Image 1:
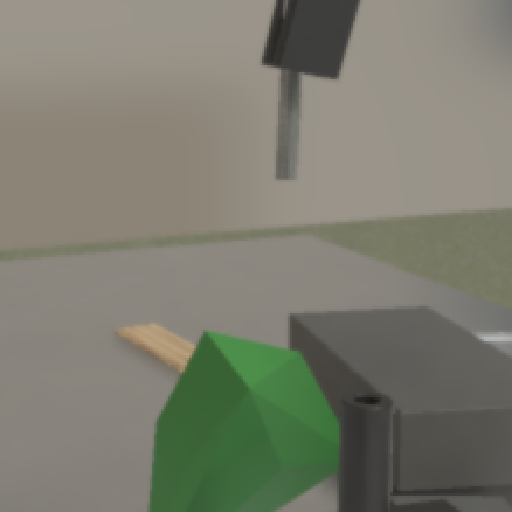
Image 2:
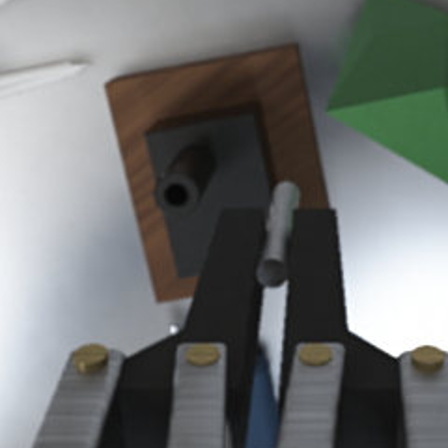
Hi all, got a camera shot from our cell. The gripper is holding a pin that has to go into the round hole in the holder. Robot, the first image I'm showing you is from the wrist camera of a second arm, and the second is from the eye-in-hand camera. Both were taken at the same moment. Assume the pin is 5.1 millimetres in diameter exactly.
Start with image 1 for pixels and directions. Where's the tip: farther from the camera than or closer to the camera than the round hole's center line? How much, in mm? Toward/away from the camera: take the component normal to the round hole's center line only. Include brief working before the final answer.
Image 1: tip at [285, 178], round hole at [366, 398]
Image 2: tip at [286, 194], round hole at [176, 195]
Let g be the gap along the axis, d the offset away from image 1's camera, and s the offset to the right in image 1
s ≈ -18.5 mm
In image 1 it looks 50.3 mm out along the axis: 0.94 g + 0.34 d + 0.01 s = 50.3
In image 2 it looks 18.3 mm across the axis (right is positive): 0.95 d + 0.3 s = 18.3
Solving: g = 44.6 mm, d = 25.1 mm
Answer: 25.1 mm farther
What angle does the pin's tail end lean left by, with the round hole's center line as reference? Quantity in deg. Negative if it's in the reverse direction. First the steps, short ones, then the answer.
Tip at [285, 178]
20 mm back along its center line: [290, 94]
If it were straight, that would be at [286, 94]
The difference has a component of 3.4 px right
At about 4.38 px/mm, that's 3.4 / 4.38 = 0.8 mm
Its tail end leans asin(0.8 / 20) = 2° that way, so its tip points left
Answer: -2
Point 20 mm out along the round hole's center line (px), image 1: [368, 310]
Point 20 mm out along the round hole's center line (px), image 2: [162, 217]
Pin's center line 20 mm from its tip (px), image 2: [281, 225]
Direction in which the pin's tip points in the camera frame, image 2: [0.00, -0.27, 0.96]
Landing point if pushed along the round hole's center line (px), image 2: [296, 149]
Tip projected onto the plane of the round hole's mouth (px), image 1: [284, 359]
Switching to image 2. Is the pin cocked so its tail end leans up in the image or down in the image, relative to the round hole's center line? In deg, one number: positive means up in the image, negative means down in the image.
-2
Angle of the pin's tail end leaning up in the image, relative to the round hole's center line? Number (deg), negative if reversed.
-2
